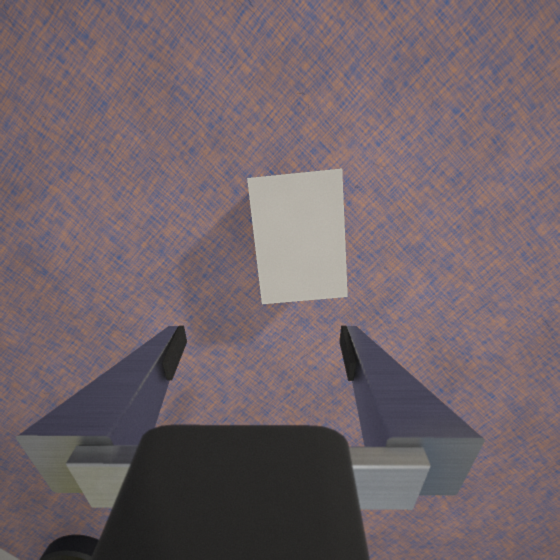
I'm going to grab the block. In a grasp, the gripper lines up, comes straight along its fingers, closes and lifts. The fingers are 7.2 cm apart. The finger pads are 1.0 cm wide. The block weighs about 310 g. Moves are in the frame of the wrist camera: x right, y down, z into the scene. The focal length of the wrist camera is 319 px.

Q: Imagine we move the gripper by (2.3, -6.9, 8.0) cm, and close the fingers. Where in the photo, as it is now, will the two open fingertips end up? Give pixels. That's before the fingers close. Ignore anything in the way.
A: (250, 218) and (351, 218)

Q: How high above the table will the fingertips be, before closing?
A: 4.0 cm

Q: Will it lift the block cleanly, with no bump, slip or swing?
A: Yes.

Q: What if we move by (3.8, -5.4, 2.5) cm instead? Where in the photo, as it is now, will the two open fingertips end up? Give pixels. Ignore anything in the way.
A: (268, 227) and (400, 226)

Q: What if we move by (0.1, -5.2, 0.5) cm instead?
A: (191, 223) and (340, 222)

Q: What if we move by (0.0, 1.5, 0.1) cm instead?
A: (186, 365) and (339, 365)

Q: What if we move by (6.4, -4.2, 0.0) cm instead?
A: (321, 242) and (476, 242)
